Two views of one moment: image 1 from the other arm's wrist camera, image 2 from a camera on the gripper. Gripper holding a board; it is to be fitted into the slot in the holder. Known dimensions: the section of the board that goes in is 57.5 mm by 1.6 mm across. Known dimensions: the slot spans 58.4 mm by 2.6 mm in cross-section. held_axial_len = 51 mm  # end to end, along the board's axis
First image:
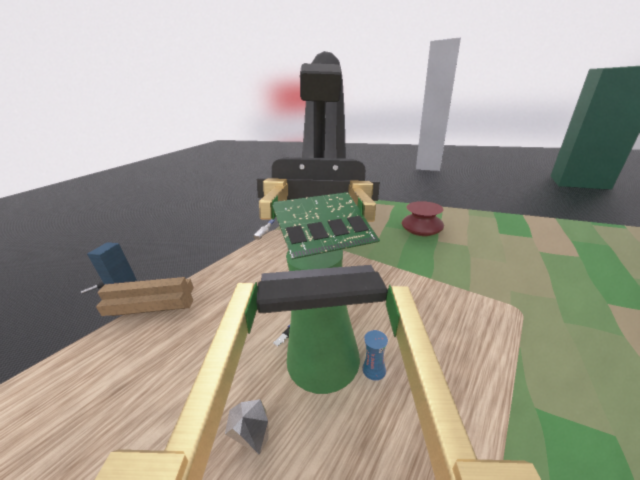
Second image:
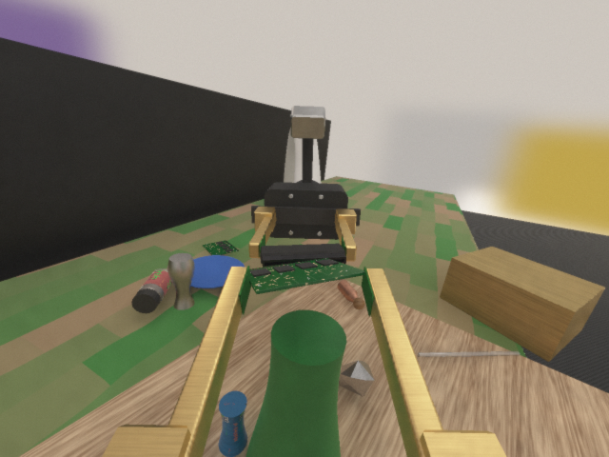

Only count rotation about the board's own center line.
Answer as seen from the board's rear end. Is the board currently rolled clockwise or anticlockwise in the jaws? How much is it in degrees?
Anticlockwise, 5.3 deg
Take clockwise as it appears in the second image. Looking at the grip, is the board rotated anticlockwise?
Yes
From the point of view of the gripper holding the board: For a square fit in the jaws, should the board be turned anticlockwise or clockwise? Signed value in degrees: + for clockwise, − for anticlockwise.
5.3
